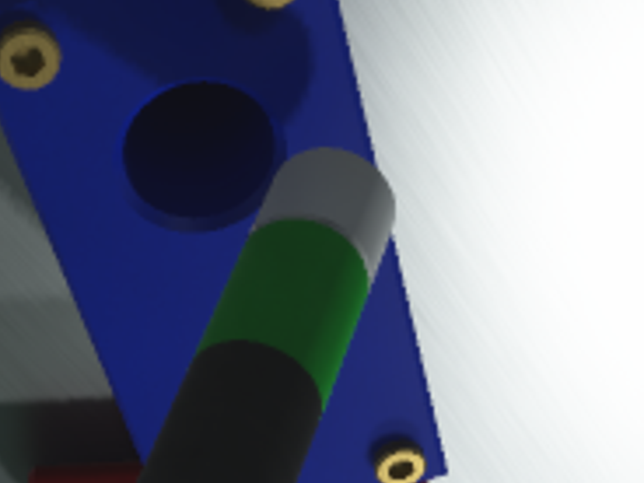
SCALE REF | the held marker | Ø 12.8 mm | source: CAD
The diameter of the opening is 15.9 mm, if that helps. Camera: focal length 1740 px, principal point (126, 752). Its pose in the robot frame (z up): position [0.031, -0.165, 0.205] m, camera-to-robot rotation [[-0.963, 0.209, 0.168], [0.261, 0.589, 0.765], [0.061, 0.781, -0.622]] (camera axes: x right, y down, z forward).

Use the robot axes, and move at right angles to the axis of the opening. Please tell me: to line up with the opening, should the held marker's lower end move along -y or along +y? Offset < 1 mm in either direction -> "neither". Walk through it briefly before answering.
Move right ≈ -12.6 mm, along [-1.00, 0.04, 0.00]
Move to the far side ≈ -2.0 mm, along [0.04, 1.00, 0.00]
y: -12.6 × 0.04 + -2.0 × 1.0 = -2.5 mm
Answer: -y
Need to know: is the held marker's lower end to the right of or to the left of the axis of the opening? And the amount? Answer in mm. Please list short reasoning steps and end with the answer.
Leading end at (335, 198), opening at (199, 158)
Gap along the axis ≈ 9.4 mm
Pushed straight in, it lands at (322, 145)
Its miss has a component of 123.3 px right
Scale that way ≈ 9.78 px/mm
Offset = 123.3 / 9.78 = 12.6 mm
Answer: 12.6 mm right
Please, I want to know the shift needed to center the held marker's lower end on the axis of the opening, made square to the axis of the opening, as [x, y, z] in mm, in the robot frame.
[12.5, -2.4, 0.0]
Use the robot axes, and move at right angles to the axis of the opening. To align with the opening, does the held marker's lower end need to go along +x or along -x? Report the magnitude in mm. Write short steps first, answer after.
Move right ≈ -12.6 mm, along [-1.00, 0.04, 0.00]
Move to the far side ≈ -2.0 mm, along [0.04, 1.00, 0.00]
x: -12.6 × -1.0 + -2.0 × 0.04 = 12.5 mm
Answer: 12.5 mm +x
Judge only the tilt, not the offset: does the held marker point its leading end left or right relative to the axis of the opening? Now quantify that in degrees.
22 degrees right
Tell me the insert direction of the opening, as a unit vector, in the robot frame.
[0.00, 0.00, -1.00]
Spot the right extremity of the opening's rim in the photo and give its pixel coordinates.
(275, 139)
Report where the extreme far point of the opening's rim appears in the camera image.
(214, 221)
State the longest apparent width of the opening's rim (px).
154
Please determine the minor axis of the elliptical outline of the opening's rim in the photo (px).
134
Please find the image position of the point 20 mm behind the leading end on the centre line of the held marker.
(282, 325)
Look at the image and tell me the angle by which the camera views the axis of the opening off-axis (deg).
33
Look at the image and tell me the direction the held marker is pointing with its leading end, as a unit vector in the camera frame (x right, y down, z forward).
[0.31, -0.77, 0.56]
